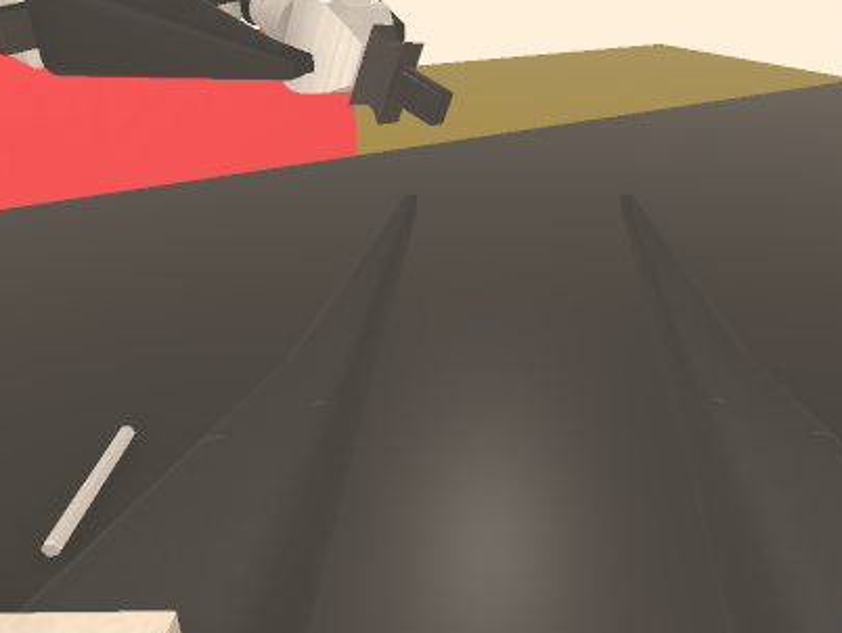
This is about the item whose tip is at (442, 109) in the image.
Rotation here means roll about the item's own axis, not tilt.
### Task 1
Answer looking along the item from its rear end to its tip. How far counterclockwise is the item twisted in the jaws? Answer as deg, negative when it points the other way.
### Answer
16
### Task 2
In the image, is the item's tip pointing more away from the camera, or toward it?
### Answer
Toward
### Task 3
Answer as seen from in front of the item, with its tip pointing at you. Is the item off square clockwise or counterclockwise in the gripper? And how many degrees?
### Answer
Clockwise, 16°
